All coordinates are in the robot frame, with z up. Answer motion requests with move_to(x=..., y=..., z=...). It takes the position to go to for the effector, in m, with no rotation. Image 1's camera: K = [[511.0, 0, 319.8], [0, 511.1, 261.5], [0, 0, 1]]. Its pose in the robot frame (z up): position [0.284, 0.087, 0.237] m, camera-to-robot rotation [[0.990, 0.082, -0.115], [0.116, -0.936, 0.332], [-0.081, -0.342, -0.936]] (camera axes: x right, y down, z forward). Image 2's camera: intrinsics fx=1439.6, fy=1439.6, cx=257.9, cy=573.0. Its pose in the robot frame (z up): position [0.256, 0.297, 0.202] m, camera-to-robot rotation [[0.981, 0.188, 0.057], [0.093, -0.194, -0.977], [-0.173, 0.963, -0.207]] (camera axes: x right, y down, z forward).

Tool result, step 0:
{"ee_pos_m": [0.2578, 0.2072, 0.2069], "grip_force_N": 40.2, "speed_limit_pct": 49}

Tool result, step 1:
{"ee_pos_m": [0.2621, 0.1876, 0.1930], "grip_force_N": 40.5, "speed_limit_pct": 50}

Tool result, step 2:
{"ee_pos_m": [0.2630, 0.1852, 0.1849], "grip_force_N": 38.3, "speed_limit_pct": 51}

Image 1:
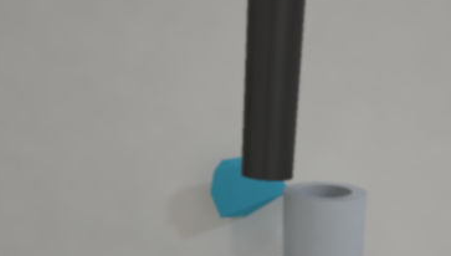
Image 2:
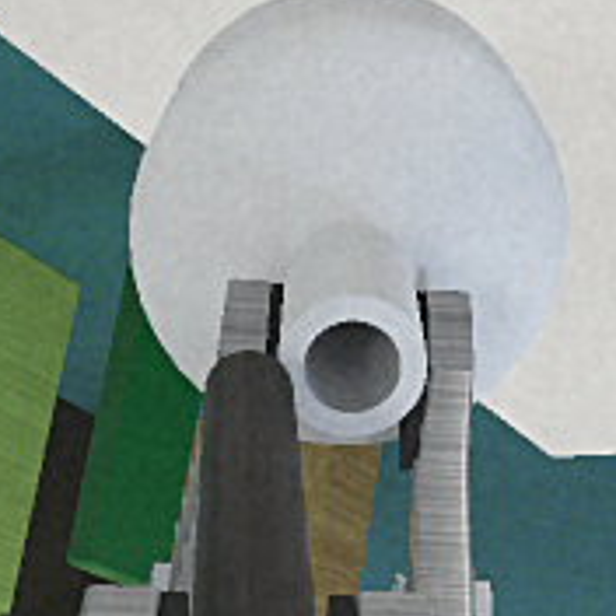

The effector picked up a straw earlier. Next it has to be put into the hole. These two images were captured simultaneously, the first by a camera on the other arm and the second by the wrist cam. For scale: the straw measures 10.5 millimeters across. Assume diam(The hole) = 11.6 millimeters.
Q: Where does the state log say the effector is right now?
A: [0.2630, 0.1852, 0.1849]

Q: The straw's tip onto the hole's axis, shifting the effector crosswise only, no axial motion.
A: move_to(x=0.2744, y=0.1880, z=0.1816)

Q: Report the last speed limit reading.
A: 51%
